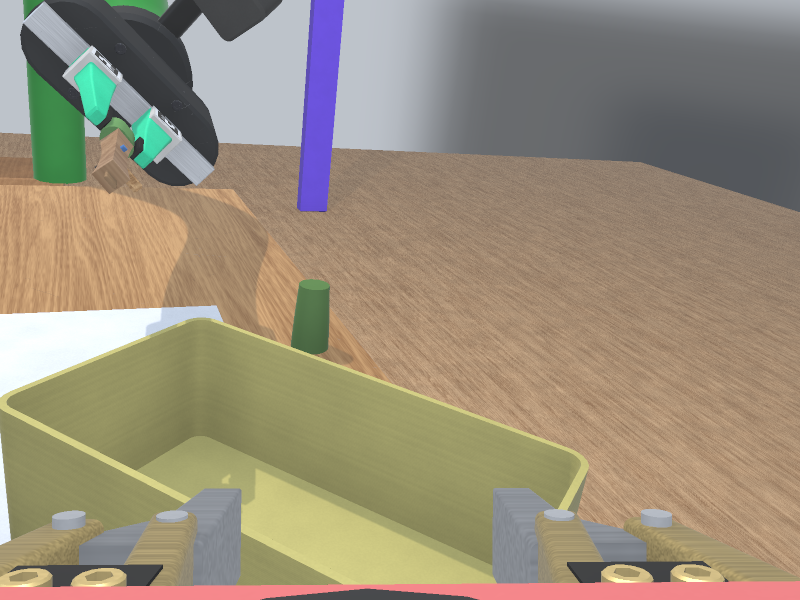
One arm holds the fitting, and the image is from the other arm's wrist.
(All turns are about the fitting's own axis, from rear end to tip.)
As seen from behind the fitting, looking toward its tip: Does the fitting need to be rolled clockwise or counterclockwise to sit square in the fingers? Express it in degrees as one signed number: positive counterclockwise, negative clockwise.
-8
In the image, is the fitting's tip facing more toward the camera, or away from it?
toward
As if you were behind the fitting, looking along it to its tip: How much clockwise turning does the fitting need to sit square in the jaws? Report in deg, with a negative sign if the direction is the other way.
8
